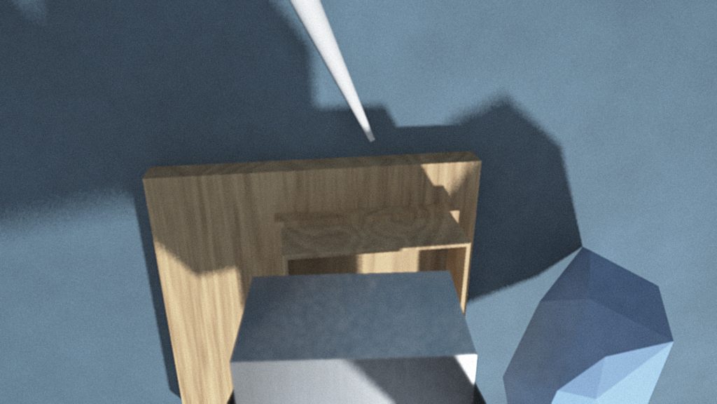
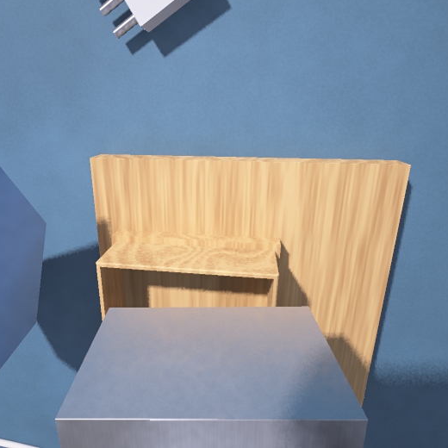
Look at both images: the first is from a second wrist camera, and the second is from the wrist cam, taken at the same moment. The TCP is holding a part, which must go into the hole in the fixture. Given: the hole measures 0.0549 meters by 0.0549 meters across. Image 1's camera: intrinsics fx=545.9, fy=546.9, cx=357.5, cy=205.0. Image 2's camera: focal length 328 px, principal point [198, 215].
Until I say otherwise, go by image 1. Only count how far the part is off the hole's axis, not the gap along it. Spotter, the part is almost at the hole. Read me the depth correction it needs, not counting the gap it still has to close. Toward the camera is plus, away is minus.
-4.4 mm
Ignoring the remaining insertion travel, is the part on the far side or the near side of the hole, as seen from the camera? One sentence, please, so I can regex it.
It is on the near side.
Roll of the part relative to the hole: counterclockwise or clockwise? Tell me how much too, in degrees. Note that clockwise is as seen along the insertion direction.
Counterclockwise, 1°
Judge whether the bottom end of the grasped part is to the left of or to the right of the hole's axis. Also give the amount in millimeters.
Left, 9.0 mm
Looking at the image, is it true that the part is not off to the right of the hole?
Yes
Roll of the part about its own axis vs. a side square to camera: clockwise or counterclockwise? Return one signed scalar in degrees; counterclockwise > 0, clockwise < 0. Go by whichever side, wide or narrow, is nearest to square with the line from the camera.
0
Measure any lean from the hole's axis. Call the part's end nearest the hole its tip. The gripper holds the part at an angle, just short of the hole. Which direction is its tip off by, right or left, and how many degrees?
Right, 7 degrees
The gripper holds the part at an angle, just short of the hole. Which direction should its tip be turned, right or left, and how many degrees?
Left, 7 degrees
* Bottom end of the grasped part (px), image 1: [353, 350]
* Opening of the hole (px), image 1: [377, 327]
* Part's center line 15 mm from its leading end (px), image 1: [354, 388]
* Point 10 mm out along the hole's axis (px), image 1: [383, 347]
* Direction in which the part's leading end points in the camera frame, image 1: [-0.03, -0.43, 0.90]
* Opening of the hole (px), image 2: [184, 345]
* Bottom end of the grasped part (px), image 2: [209, 386]
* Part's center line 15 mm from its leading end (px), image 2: [209, 433]
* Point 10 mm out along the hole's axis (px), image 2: [178, 367]
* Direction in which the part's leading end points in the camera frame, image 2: [0.02, -0.30, 0.95]
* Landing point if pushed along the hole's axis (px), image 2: [213, 354]
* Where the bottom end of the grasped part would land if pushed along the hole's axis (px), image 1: [347, 323]
